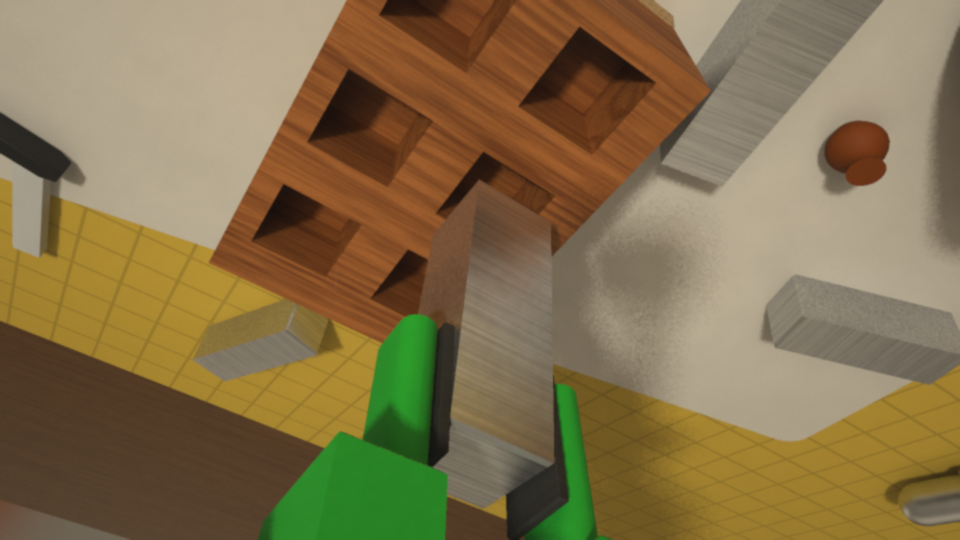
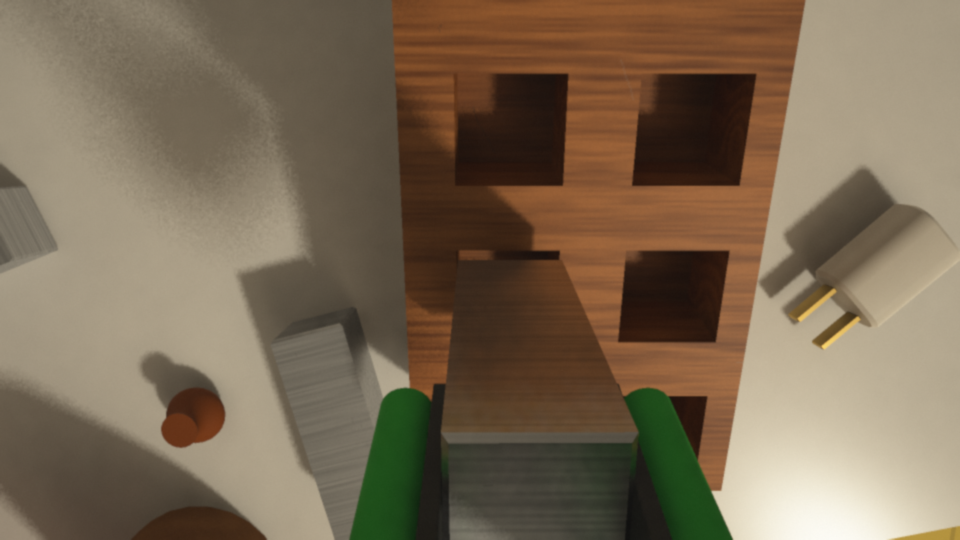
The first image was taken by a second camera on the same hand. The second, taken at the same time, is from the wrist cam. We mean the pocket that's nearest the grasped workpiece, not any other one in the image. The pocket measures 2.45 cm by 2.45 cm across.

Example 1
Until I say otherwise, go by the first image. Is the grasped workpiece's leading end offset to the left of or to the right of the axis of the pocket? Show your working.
Leading end at (491, 226), pocket at (494, 204)
Gap along the axis ≈ 8.8 mm
Pushed straight in, it lands at (491, 208)
Its miss has a component of 3.3 px to the left
Scale that way ≈ 3.52 px/mm
Offset = 3.3 / 3.52 = 0.9 mm
So: Left

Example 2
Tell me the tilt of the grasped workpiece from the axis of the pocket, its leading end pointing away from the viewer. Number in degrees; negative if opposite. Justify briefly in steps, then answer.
If it were straight, the grasped workpiece would be seen about 35° from end-on
It's seen about 39° from end-on
Its tail end leans 39 - 35 = 4° away from the viewer, so its leading end points toward the viewer
So: -4

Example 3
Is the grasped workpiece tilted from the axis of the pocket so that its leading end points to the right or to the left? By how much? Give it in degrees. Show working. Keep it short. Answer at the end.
Leading end at (491, 226)
50 mm back along its center line: (477, 371)
If it were straight, that would be at (488, 361)
The difference has a component of 11.0 px to the left
At about 4.61 px/mm, that's 11.0 / 4.61 = 2.4 mm
Its tail end leans asin(2.4 / 50) = 3° that way, so its leading end points to the right
So: Right, 3°

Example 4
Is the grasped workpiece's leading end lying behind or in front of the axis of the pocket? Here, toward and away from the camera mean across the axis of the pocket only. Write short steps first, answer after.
The first image: leading end at (491, 226), pocket at (494, 204)
The second image: leading end at (509, 307), pocket at (507, 297)
Let g be the gap along the axis, d the offset away from the first image's camera, and s the offset to the right in the first image
s ≈ -0.9 mm
In the first image it looks 5.9 mm out along the axis: 0.55 g + 0.83 d = 5.9
In the second image it looks 2.2 mm out along the axis: 0.41 g - 0.8 d + 0.43 s = 2.2
Solving: g = 8.8 mm, d = 1.3 mm
So: Behind
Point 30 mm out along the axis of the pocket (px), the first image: (494, 272)
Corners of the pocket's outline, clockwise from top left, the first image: (483, 151), (555, 195), (504, 252), (435, 213)
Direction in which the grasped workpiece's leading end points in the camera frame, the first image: [0.07, -0.68, 0.73]
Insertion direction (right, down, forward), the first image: [0.02, -0.63, 0.77]
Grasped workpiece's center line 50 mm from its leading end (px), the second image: (524, 419)
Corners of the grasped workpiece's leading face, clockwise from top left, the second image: (462, 262), (557, 262), (554, 350), (462, 350)
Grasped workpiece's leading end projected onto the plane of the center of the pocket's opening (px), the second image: (507, 291)

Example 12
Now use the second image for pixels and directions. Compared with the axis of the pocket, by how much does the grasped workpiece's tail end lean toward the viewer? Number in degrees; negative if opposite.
5

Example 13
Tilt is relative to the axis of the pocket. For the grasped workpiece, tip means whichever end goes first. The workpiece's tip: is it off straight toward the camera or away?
Away, by 5°.
